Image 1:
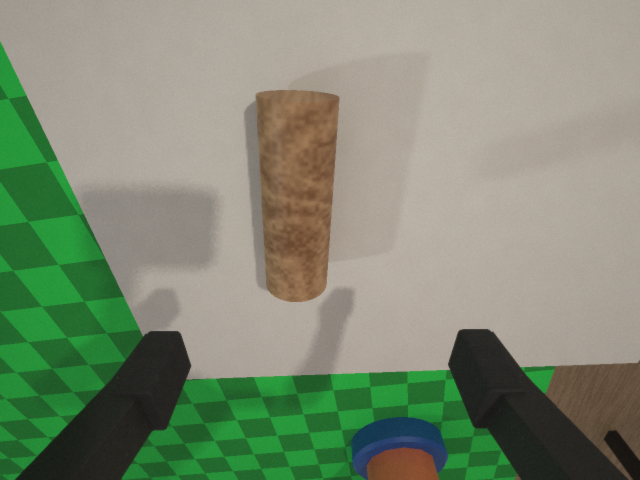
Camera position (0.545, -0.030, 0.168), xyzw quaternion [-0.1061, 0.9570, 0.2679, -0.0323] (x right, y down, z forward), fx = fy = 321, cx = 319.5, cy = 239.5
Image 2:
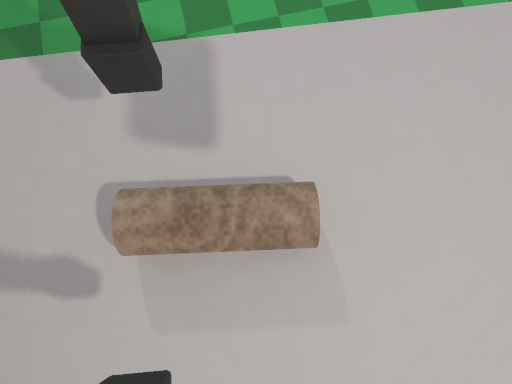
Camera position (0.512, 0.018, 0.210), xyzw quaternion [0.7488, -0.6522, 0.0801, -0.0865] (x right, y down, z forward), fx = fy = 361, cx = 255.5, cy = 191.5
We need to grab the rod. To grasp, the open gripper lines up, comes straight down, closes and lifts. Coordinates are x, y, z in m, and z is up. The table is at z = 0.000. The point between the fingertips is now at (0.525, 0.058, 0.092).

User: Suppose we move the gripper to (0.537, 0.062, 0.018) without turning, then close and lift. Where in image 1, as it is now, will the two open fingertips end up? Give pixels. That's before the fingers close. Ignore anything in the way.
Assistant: (212, 240) and (380, 239)

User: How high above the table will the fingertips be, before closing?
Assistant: 0.018 m

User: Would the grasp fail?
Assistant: No
